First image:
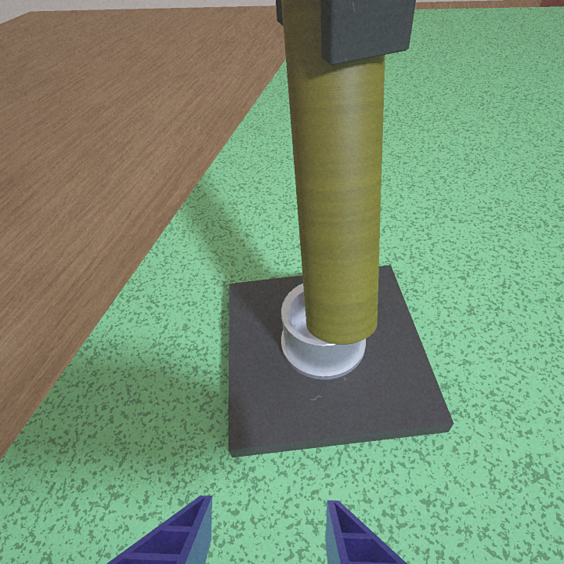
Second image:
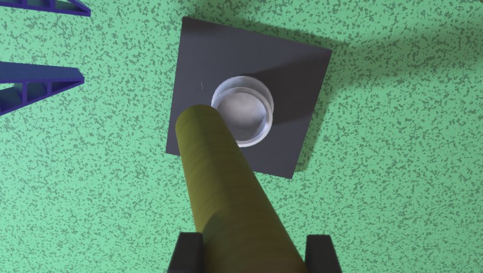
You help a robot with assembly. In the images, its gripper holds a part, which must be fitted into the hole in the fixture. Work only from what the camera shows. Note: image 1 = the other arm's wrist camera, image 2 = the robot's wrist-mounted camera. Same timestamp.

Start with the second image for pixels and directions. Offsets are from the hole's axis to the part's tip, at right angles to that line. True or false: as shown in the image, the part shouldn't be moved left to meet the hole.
True
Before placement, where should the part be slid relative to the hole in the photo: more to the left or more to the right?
It should be slid more to the right.
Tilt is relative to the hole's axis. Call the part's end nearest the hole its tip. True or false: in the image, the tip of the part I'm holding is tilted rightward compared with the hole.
False
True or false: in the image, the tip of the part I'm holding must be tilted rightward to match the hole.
True
